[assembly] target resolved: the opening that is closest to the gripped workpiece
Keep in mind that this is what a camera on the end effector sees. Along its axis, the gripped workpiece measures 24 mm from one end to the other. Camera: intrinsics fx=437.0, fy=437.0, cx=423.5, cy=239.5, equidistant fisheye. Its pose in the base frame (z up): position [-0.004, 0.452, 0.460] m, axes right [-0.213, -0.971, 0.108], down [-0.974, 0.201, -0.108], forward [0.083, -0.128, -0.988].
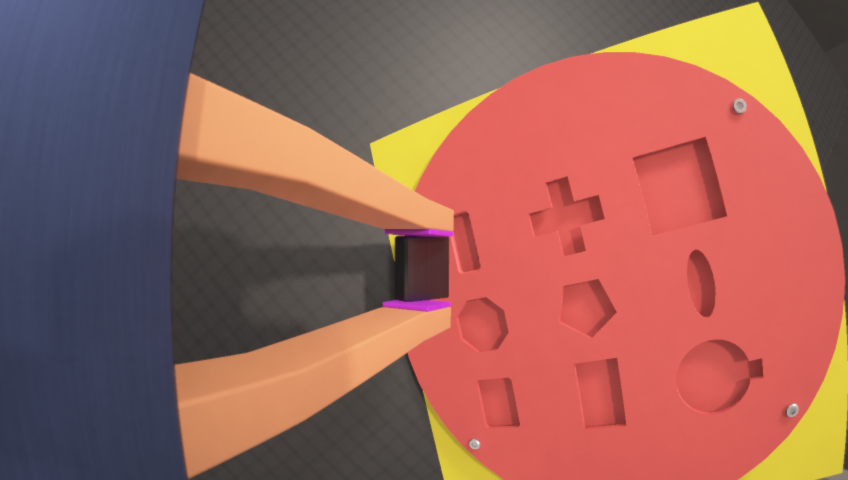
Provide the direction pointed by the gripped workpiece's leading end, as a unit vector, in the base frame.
[-0.12, -0.84, -0.52]
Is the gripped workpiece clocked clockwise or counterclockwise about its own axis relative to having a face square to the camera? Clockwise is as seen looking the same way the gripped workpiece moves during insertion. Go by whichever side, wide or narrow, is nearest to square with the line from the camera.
Clockwise
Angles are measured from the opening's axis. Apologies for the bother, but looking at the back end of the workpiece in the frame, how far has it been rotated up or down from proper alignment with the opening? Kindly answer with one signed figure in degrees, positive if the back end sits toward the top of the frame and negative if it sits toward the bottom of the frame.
+5°
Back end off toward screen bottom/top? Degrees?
Toward screen top, 5°
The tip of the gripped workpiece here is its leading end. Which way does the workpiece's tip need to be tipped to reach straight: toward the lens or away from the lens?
Away from the lens, by 19°.
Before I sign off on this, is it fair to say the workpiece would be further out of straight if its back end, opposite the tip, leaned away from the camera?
Yes
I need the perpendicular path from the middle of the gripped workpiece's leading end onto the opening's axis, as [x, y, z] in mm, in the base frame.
[9.7, 0.7, -0.6]
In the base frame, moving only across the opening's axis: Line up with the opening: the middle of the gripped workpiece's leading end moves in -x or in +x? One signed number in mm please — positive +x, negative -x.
10
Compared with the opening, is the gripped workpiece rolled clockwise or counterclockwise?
Clockwise
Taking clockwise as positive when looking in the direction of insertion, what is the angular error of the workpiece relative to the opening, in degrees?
13°
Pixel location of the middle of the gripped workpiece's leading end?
(443, 266)
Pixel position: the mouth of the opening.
(463, 242)
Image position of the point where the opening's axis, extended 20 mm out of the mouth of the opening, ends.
(443, 244)
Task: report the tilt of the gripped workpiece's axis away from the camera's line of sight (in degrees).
50
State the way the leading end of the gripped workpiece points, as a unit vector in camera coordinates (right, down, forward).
[0.79, 0.00, 0.62]
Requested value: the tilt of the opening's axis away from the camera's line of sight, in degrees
27
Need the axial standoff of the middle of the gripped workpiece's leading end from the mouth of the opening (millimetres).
26
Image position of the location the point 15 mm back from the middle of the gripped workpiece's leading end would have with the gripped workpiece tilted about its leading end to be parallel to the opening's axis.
(425, 270)
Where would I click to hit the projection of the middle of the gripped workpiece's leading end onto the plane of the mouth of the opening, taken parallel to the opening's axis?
(469, 261)
